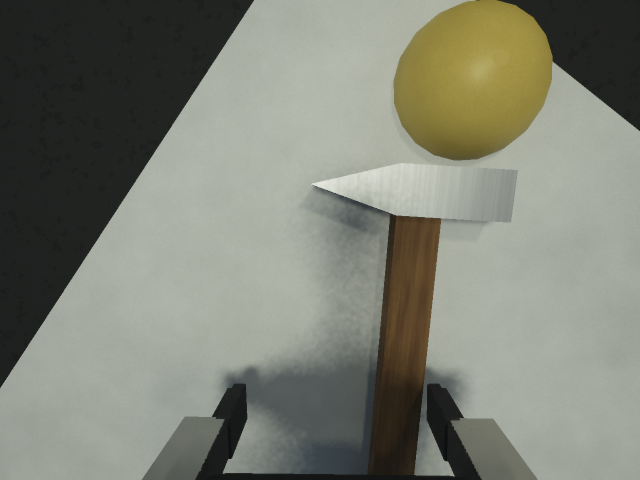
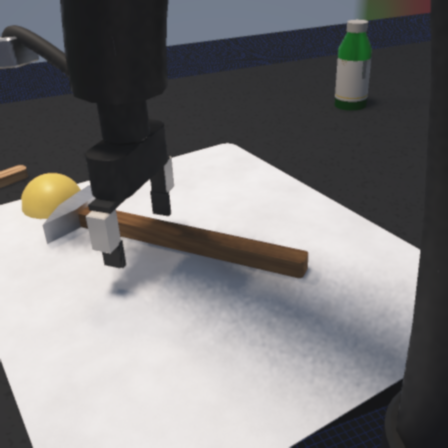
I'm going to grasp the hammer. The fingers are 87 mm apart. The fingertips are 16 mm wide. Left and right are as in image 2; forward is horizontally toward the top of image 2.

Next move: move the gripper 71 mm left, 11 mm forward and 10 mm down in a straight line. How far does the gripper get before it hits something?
About 30 mm
